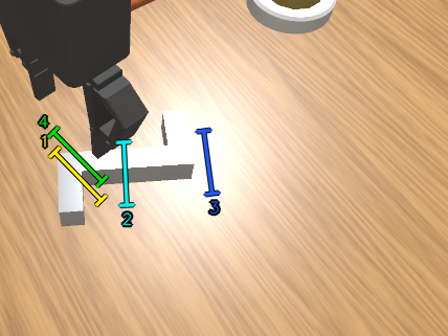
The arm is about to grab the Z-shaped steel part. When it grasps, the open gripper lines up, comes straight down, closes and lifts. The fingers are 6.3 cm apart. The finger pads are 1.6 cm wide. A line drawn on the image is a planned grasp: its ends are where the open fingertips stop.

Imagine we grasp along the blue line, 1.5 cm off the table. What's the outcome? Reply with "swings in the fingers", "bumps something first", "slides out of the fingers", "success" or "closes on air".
closes on air
